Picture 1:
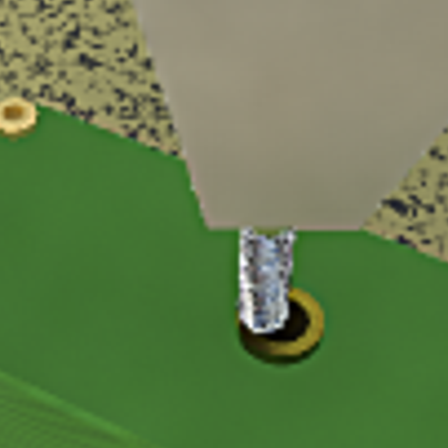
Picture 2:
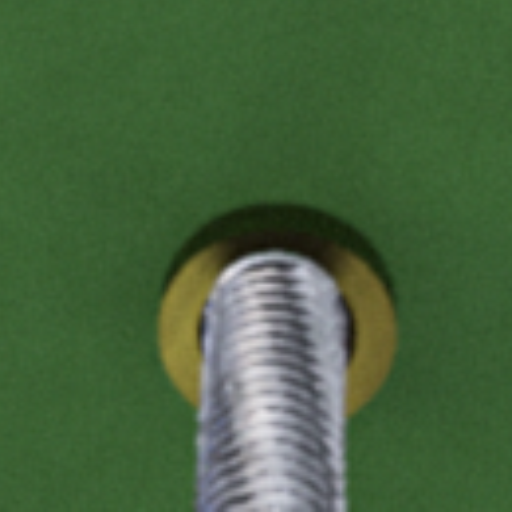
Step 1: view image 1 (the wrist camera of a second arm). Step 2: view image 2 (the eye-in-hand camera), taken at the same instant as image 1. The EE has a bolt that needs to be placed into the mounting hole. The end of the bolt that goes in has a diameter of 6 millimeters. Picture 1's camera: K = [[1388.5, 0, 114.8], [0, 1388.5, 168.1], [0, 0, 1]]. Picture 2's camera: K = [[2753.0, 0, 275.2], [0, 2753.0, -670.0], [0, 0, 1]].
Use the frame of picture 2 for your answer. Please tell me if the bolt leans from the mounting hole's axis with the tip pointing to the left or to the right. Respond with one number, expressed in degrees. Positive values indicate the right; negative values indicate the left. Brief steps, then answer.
Tip at [275, 308]
10 mm back along its center line: [270, 460]
If it were straight, that would be at [270, 460]
The difference has a component of 0.0 px to the right
At about 25.1 px/mm, that's 0.0 / 25.1 = 0.0 mm
Its rear end leans asin(0.0 / 10) = 0° that way
So: 0
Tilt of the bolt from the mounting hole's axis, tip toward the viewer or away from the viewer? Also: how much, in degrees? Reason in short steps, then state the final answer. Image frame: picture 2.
Tip at [275, 308]
10 mm back along its center line: [270, 460]
If it were straight, that would be at [270, 460]
The difference has a component of 0.0 px toward the viewer
At about 21.48 px/mm, that's 0.0 / 21.48 = 0.0 mm
Its rear end leans asin(0.0 / 10) = 0° that way
So: 0°
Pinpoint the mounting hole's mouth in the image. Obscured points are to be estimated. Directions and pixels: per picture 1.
[280, 319]
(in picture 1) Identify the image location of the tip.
[262, 313]
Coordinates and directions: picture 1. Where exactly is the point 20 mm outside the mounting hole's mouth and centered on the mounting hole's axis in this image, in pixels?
[289, 211]
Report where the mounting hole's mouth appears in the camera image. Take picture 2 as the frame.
[277, 334]
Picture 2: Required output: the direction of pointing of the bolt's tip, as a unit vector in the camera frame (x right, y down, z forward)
[0.02, -0.26, 0.96]
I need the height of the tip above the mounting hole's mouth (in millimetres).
1.3
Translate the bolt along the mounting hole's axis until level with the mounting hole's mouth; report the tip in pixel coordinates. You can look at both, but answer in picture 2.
[276, 290]
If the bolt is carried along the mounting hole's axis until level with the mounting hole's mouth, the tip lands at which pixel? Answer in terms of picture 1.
[262, 319]
